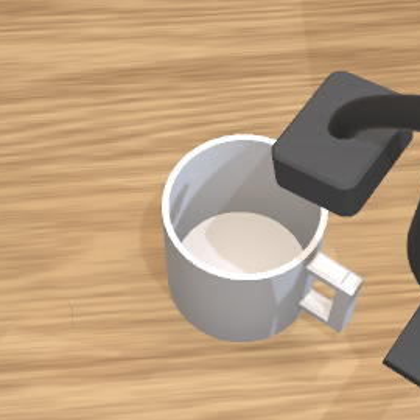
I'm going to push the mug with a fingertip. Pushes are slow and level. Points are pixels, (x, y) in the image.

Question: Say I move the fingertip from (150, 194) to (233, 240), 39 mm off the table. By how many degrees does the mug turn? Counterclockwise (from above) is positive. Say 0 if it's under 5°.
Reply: 0

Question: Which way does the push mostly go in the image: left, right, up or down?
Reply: right
